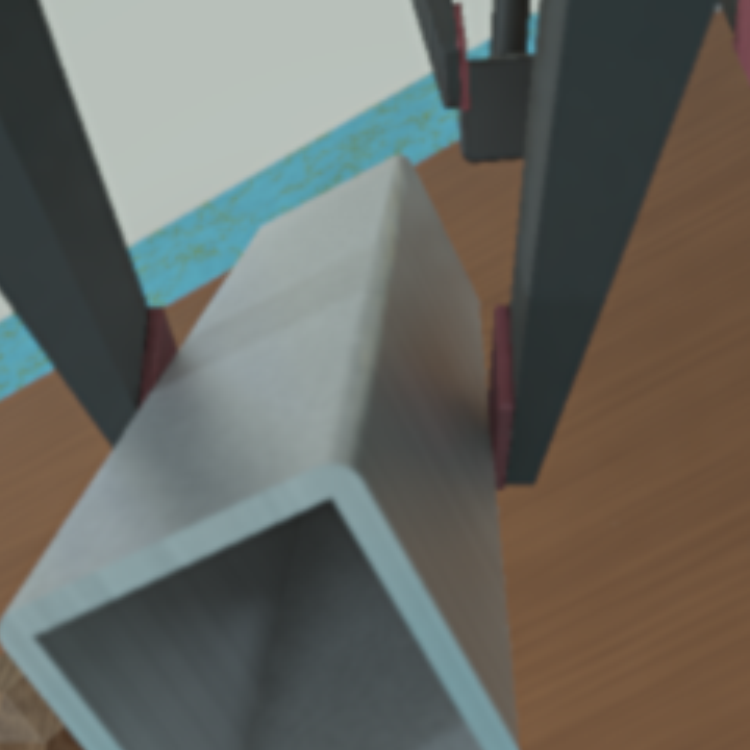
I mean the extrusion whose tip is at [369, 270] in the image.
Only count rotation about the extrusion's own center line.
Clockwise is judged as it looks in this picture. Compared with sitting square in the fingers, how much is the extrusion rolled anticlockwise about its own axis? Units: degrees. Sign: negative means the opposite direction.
26.5
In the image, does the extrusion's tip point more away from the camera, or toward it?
away
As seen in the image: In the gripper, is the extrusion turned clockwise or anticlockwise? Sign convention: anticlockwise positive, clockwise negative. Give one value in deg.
26.5
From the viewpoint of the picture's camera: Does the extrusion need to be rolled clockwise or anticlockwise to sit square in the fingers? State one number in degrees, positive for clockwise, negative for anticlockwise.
26.5
